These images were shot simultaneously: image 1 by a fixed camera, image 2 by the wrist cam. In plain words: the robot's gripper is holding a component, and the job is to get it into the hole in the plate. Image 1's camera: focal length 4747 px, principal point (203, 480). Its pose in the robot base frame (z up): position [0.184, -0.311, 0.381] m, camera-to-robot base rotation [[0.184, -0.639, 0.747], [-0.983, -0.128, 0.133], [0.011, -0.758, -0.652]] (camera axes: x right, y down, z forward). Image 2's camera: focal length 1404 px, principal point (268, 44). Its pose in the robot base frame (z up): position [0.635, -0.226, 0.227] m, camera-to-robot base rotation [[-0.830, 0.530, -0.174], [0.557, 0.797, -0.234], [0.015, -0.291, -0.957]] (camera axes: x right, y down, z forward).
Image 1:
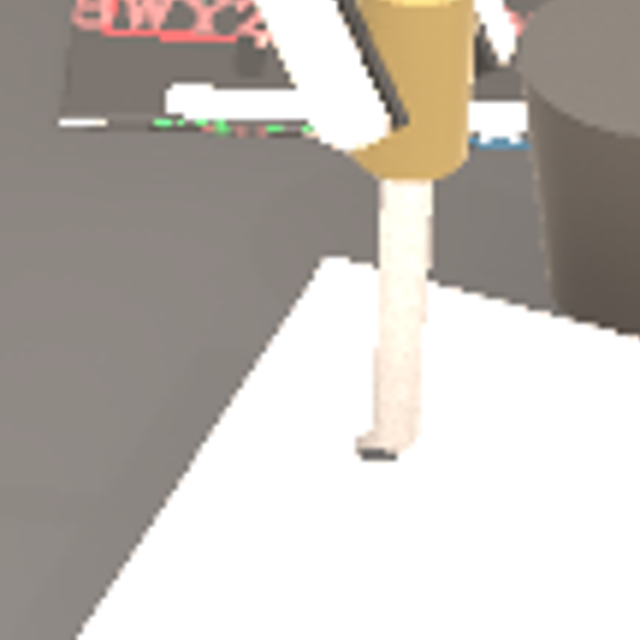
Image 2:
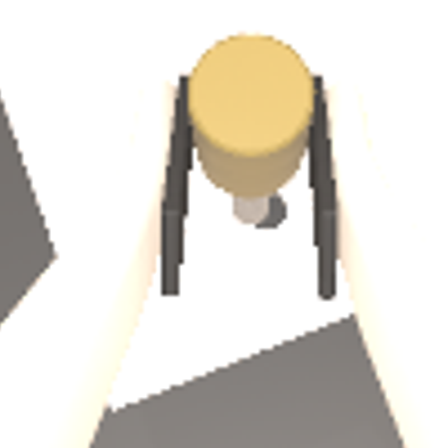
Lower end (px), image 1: (395, 437)
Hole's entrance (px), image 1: (378, 447)
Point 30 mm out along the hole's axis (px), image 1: (387, 245)
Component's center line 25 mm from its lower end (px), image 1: (403, 270)
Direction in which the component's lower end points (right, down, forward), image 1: [-0.01, 0.76, 0.65]
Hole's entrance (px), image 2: (266, 209)
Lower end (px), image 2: (249, 207)
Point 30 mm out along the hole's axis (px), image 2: (270, 168)
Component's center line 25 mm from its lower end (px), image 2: (250, 173)
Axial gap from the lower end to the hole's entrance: 0.2 mm
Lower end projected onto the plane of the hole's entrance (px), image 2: (249, 207)
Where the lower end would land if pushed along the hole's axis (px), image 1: (395, 438)
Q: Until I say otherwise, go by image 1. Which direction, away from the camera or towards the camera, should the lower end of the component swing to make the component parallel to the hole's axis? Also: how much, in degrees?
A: 0 degrees
